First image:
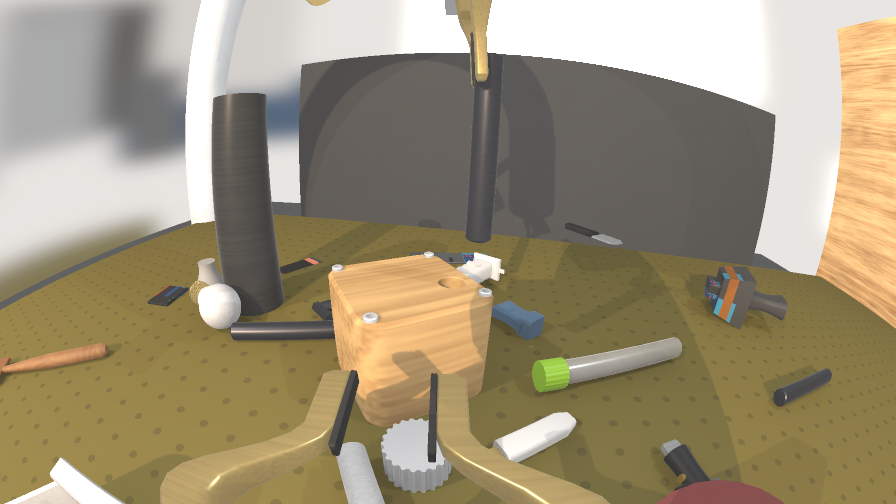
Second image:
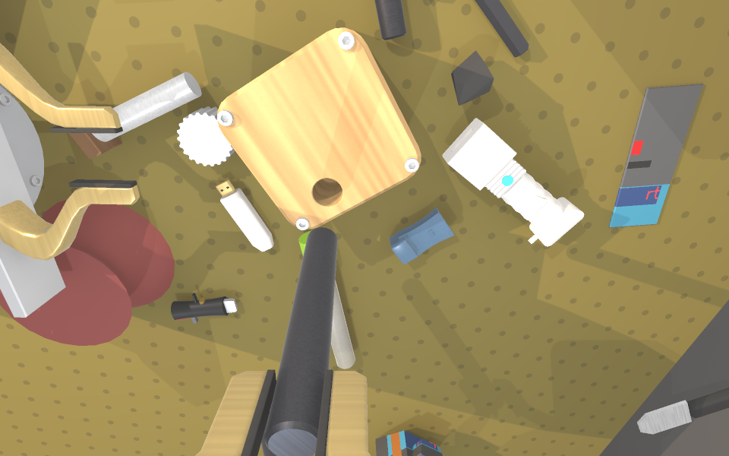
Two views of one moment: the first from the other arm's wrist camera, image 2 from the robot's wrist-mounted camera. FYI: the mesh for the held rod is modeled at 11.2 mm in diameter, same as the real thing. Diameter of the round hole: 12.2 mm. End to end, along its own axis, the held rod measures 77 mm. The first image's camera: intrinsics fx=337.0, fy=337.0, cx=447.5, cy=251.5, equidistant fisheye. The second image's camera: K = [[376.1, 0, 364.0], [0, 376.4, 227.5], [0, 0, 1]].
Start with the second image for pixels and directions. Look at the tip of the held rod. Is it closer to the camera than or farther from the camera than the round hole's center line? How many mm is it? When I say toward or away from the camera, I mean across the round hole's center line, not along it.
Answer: farther, 9.8 mm
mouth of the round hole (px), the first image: [452, 282]
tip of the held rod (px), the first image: [478, 239]
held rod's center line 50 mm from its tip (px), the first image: [486, 118]
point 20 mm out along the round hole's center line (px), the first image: [454, 239]
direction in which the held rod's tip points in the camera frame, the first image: [-0.05, 0.94, 0.33]
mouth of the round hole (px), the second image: [327, 193]
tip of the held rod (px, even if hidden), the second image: [322, 239]
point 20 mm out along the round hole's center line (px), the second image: [324, 214]
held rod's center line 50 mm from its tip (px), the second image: [308, 340]
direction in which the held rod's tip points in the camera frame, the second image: [-0.03, -0.47, 0.88]
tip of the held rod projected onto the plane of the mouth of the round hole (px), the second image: [326, 214]
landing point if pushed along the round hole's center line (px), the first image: [474, 284]
